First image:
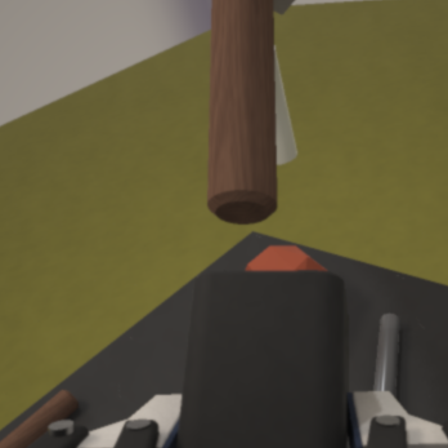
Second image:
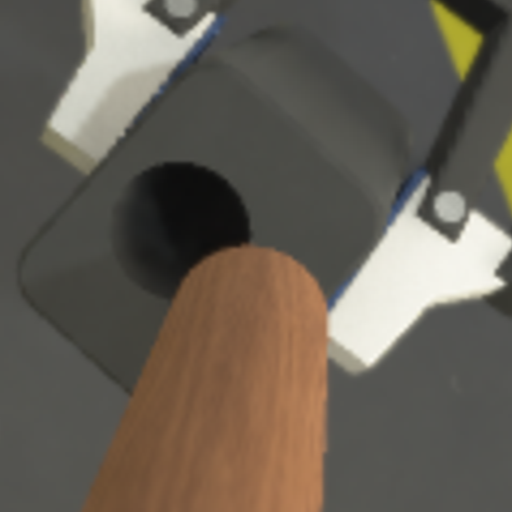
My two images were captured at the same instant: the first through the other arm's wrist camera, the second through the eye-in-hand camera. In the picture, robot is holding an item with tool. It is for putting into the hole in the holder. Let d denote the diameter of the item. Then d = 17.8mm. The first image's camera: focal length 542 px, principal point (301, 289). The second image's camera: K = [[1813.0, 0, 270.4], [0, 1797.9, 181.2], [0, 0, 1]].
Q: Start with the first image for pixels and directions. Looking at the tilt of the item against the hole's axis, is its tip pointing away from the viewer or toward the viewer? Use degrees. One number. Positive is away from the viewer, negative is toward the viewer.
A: 2
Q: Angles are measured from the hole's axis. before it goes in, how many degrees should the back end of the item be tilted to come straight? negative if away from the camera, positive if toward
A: -2°
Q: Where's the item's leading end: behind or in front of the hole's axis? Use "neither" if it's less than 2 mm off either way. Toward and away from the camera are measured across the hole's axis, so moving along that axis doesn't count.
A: neither
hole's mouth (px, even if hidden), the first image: (291, 299)
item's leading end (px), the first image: (242, 213)
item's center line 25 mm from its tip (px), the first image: (242, 127)
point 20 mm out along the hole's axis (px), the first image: (294, 224)
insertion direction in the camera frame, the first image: [-0.03, 0.94, -0.33]
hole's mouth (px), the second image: (180, 231)
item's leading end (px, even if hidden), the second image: (250, 318)
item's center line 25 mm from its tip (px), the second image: (237, 374)
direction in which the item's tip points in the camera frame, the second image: [0.04, -0.15, 0.99]
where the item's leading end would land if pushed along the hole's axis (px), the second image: (272, 281)
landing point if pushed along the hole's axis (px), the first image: (236, 295)
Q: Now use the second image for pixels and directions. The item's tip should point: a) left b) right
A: b
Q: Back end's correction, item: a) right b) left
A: b
